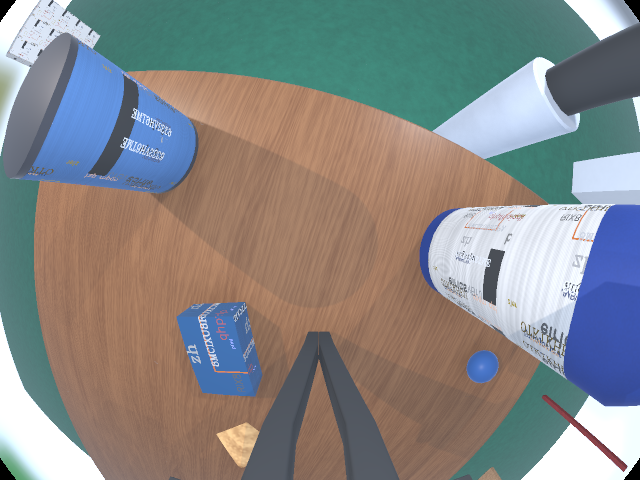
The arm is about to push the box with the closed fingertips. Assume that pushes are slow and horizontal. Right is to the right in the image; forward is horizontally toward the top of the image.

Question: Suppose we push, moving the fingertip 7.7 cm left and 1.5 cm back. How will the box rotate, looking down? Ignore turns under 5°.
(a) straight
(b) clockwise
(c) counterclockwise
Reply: b
